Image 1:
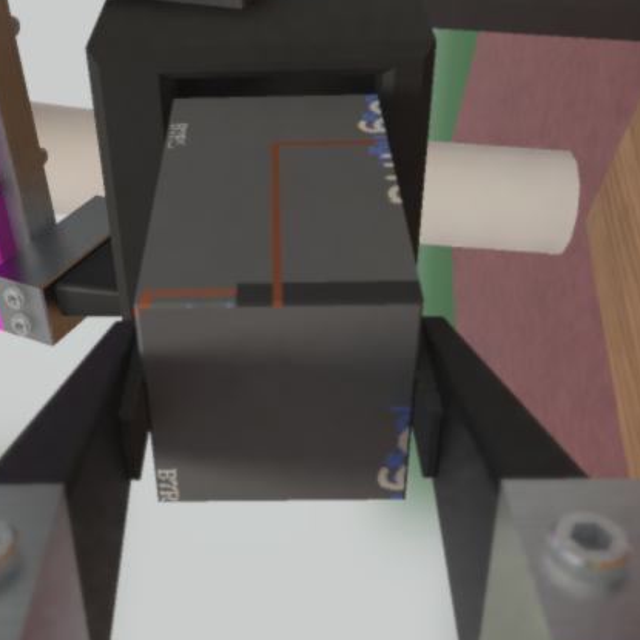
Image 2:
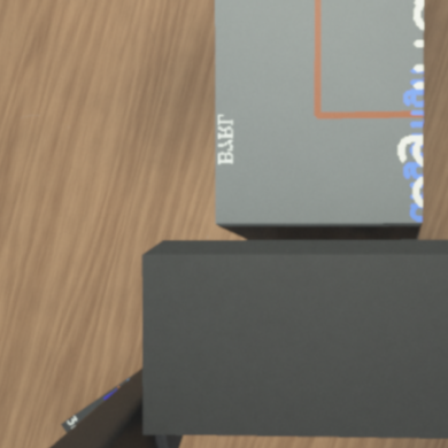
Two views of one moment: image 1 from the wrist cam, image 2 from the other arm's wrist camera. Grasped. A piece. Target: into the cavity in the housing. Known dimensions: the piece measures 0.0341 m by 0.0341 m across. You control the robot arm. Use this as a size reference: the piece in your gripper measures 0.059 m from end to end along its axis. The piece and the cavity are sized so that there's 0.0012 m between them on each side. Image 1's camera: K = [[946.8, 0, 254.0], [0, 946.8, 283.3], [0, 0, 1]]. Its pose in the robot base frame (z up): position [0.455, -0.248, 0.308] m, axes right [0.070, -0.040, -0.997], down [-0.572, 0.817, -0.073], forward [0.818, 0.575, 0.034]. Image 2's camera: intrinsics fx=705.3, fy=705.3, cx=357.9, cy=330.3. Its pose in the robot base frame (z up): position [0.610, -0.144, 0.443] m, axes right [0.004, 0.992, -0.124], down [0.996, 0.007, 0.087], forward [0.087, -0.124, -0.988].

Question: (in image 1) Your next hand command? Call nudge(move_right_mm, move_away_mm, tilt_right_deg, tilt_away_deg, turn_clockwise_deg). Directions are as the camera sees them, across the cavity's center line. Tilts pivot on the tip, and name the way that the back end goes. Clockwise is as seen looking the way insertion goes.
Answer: nudge(0.2, 0.0, 0, 0, 0)
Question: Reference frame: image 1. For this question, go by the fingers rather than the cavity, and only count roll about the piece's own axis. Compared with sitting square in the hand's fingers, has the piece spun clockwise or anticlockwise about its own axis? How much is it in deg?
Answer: 0 degrees
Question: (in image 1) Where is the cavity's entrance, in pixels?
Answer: (277, 175)
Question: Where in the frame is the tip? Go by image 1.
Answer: (276, 184)
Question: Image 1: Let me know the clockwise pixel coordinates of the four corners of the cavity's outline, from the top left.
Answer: (169, 82), (383, 78), (373, 257), (184, 260)
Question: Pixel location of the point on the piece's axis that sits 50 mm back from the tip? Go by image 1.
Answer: (279, 365)
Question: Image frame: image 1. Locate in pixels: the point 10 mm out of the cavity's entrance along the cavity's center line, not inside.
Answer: (278, 202)
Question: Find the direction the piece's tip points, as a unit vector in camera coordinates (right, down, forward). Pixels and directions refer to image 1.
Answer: [0.01, -0.57, 0.82]
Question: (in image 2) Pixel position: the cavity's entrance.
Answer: (328, 255)
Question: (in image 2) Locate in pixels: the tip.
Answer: (328, 236)
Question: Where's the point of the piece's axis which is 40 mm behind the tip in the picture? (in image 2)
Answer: (329, 21)
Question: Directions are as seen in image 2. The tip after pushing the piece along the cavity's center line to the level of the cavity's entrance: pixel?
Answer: (328, 255)
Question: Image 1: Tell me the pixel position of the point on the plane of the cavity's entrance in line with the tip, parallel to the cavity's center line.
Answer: (276, 174)
